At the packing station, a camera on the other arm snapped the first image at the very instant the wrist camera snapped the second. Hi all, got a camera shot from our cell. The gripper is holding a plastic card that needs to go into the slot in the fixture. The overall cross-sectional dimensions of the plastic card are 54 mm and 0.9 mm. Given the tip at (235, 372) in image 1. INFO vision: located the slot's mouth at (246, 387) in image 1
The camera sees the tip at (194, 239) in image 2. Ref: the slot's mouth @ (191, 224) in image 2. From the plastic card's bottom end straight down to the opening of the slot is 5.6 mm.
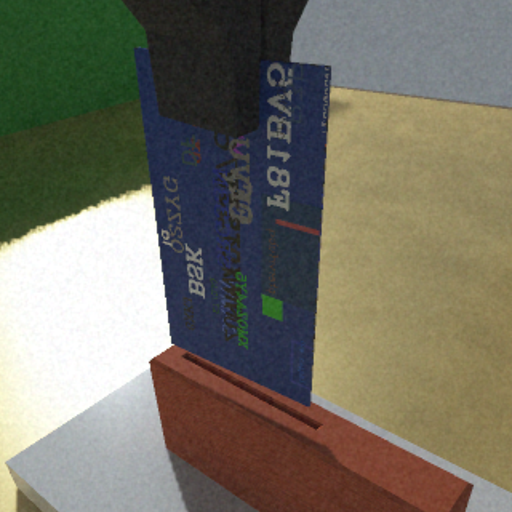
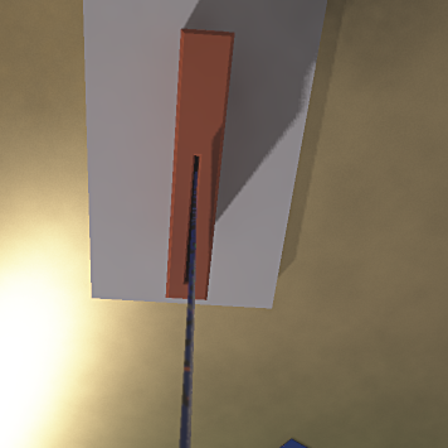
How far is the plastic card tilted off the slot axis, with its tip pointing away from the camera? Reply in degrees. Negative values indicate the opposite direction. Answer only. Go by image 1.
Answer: -2
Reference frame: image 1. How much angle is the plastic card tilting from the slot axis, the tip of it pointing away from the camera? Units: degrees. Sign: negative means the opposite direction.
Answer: -2
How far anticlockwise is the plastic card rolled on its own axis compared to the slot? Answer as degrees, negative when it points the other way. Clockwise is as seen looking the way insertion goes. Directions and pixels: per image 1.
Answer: +3
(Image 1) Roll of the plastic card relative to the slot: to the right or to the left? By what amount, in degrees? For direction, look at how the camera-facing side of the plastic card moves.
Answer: Right, 3 degrees
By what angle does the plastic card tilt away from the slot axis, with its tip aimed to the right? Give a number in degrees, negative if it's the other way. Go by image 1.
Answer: -2
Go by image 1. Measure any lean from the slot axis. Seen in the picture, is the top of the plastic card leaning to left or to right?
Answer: right
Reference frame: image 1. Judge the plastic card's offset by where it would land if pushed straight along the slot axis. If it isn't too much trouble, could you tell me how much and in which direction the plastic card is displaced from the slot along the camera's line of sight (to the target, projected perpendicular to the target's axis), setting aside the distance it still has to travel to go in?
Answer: 1 mm away from the camera
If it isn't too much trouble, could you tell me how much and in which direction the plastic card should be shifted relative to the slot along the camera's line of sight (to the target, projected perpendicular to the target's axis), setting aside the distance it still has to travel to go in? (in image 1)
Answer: 1 mm toward the camera
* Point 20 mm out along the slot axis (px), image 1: (243, 335)
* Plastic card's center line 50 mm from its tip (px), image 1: (228, 216)
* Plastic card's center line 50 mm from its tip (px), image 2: (190, 368)
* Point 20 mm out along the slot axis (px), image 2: (192, 257)
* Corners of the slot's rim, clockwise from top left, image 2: (194, 157), (199, 158), (189, 282), (185, 282)
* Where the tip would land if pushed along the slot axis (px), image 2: (194, 231)
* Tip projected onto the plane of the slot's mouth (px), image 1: (236, 386)
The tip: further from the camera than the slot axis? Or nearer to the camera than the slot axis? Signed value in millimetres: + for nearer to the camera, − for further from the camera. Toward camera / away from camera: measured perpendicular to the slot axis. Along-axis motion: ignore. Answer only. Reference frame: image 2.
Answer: -3
